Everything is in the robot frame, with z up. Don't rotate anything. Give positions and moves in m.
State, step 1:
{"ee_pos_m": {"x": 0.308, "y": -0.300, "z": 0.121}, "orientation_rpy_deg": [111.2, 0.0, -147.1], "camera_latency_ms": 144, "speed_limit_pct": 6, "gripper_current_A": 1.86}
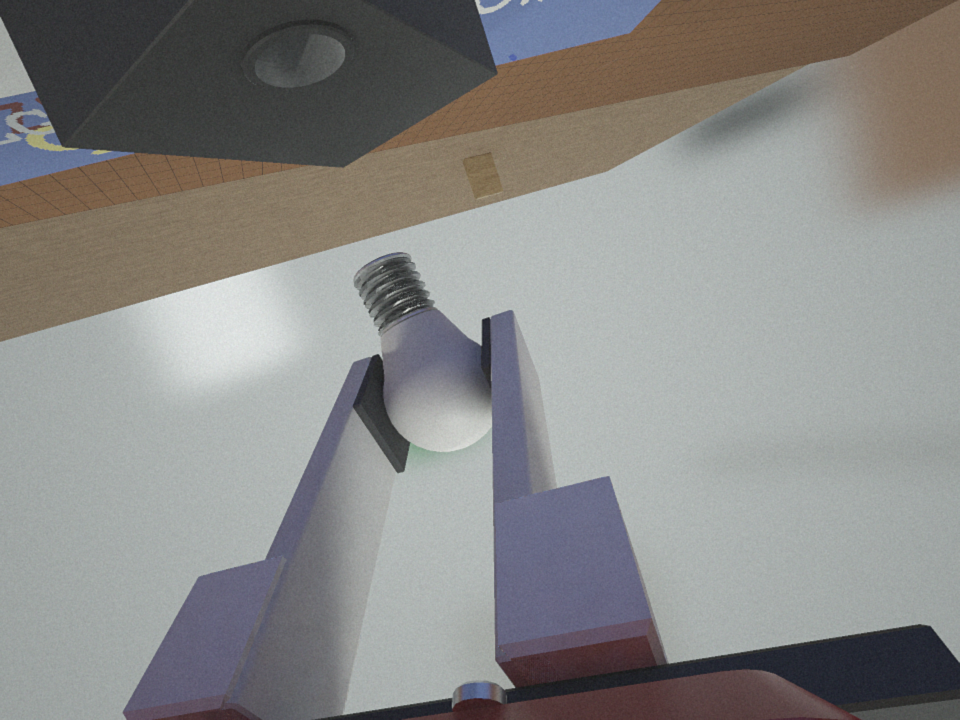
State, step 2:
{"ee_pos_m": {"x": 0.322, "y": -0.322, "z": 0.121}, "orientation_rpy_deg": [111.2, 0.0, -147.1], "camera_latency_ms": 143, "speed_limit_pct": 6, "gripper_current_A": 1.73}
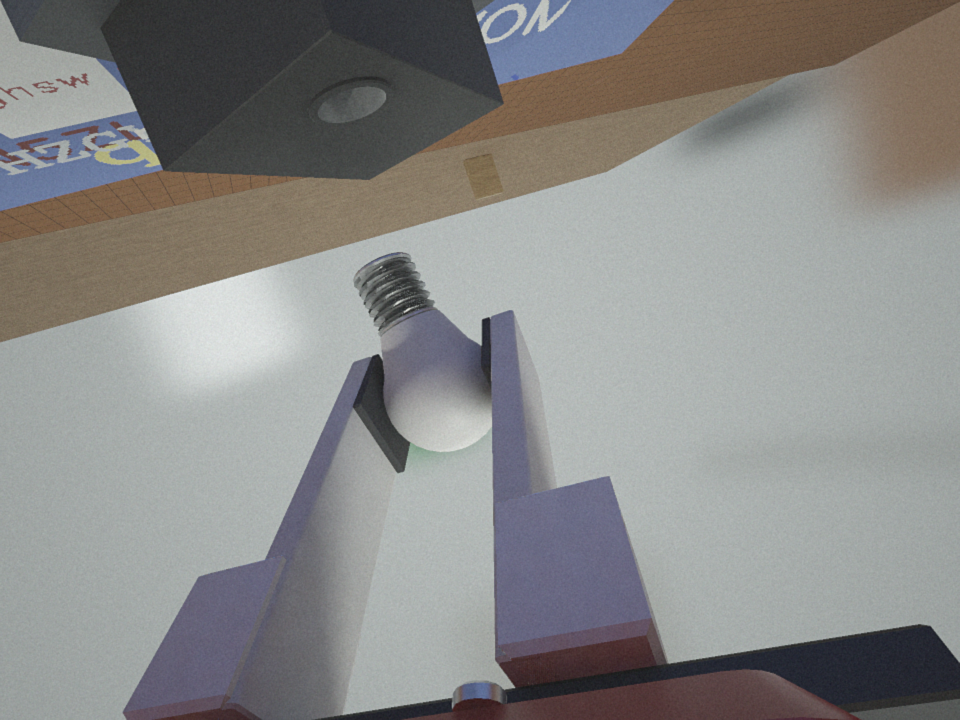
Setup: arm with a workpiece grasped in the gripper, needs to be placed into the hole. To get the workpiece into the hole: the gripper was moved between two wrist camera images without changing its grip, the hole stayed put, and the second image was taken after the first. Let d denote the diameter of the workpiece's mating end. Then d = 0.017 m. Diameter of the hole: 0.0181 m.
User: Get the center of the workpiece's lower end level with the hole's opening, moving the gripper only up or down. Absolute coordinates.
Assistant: {"x": 0.322, "y": -0.322, "z": 0.080}
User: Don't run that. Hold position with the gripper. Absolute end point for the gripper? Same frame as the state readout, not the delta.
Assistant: {"x": 0.322, "y": -0.322, "z": 0.121}
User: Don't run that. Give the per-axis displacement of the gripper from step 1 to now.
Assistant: {"x": 0.014, "y": -0.022, "z": 0.000}
